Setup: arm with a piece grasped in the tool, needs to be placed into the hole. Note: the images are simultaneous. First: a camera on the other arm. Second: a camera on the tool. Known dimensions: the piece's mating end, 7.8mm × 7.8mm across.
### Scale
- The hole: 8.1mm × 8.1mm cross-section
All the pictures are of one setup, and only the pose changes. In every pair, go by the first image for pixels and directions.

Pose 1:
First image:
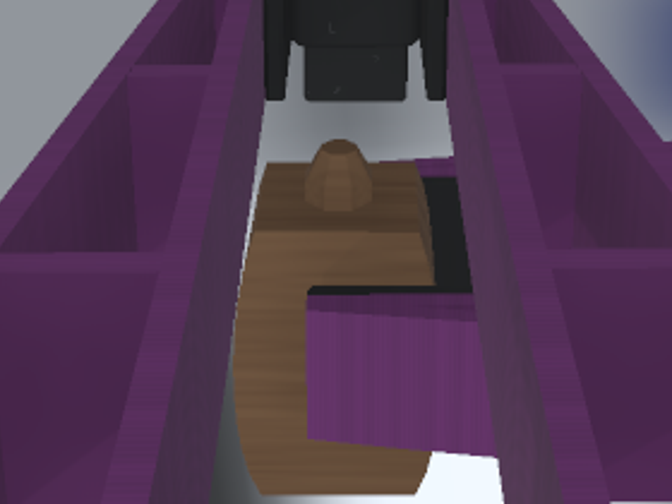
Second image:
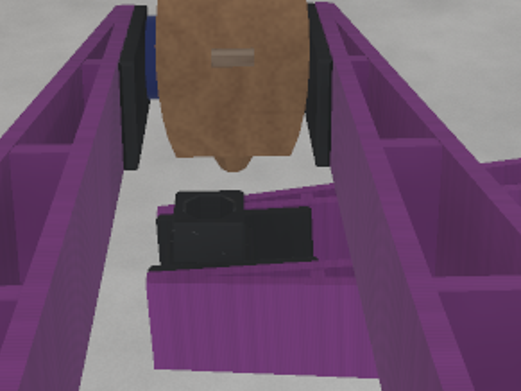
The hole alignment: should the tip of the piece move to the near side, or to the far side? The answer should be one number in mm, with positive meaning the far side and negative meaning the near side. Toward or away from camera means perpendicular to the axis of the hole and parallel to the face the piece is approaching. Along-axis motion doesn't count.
4.1
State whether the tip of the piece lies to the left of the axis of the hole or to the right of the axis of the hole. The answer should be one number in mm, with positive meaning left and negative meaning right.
2.0
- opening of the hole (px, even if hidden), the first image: (355, 83)
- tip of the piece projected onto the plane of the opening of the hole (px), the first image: (338, 97)

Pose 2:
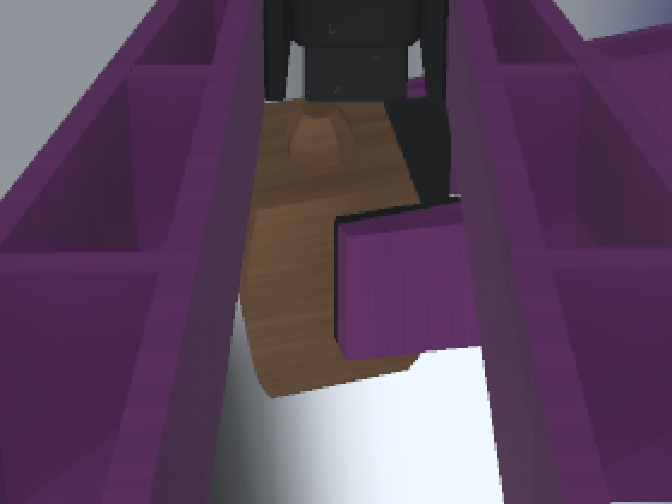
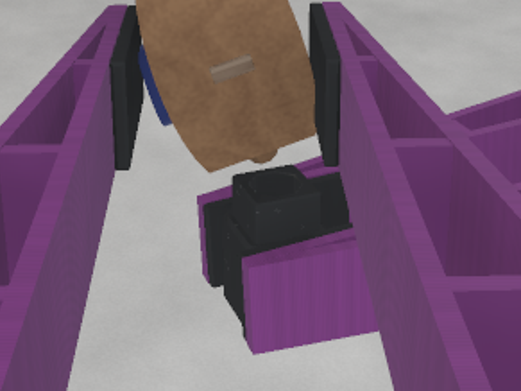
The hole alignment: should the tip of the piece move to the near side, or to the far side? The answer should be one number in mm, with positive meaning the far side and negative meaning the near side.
-0.3
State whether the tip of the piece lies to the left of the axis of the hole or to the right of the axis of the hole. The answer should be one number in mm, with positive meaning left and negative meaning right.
4.4
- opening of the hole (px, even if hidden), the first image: (355, 83)
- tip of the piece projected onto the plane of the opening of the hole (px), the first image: (318, 83)

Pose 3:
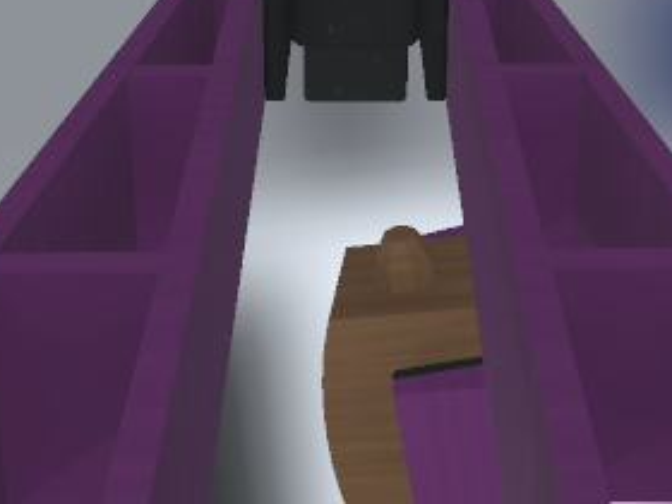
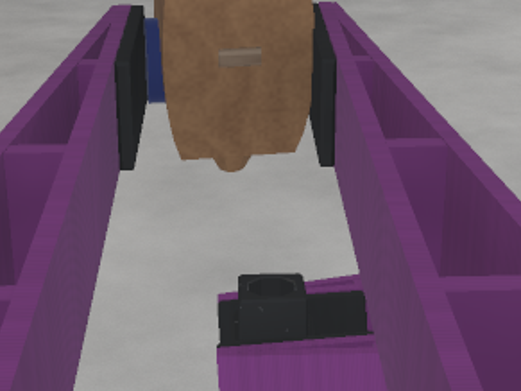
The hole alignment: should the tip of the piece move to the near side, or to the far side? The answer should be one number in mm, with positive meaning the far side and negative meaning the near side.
-6.9
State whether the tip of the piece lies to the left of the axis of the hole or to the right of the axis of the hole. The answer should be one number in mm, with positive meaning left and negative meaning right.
-5.4
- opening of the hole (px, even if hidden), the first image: (355, 83)
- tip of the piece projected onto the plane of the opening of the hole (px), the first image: (400, 62)

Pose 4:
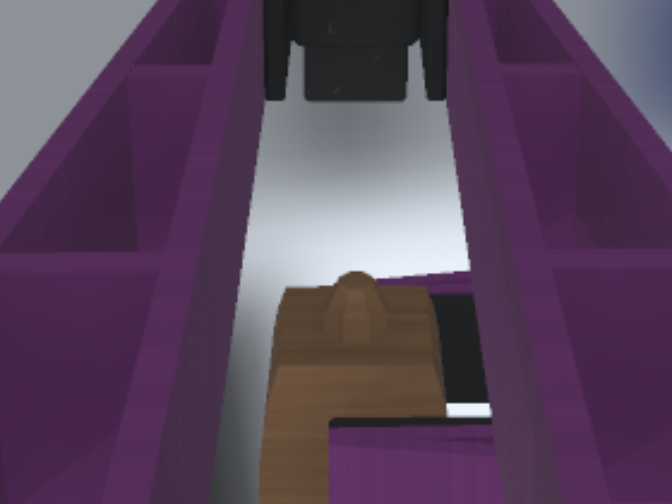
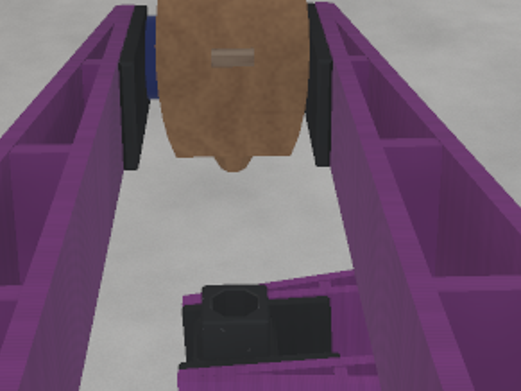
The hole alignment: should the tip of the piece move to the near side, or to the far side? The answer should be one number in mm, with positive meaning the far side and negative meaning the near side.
0.0
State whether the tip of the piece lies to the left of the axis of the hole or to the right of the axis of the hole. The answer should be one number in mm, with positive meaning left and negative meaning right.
0.0
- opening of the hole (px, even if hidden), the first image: (355, 83)
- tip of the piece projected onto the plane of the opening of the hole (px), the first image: (355, 83)

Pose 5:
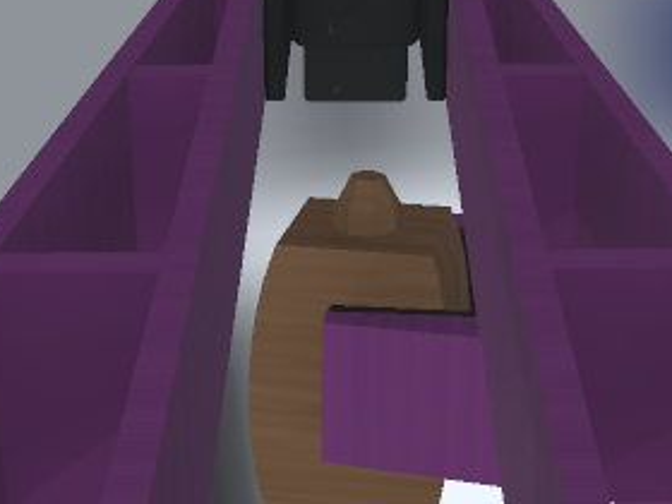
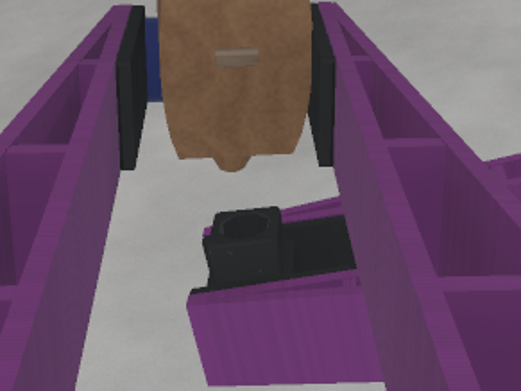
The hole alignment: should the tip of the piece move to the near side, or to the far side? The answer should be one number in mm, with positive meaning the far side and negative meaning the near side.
0.0
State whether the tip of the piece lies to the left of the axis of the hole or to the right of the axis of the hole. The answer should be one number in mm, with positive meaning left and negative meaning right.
-1.4
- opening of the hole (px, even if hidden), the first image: (355, 83)
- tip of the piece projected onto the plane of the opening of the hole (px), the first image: (367, 83)

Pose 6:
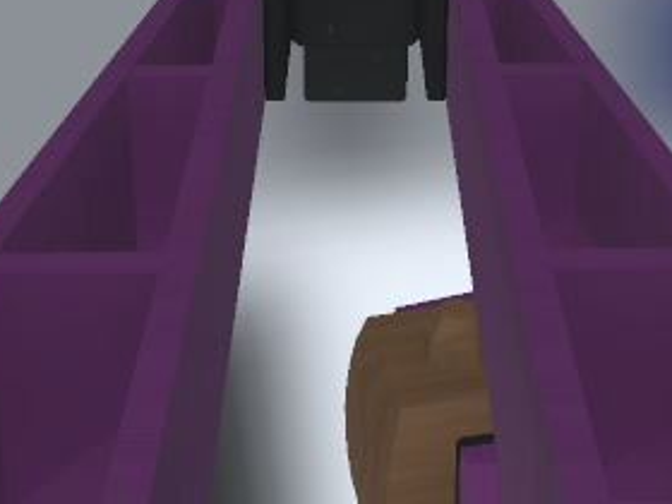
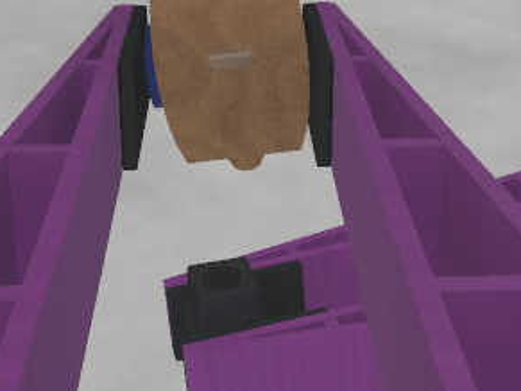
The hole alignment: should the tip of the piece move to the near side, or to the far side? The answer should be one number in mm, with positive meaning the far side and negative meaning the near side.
2.4
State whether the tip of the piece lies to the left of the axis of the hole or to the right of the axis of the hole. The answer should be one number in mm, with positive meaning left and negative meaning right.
-12.5
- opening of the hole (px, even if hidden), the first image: (355, 83)
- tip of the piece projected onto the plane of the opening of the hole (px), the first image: (461, 92)
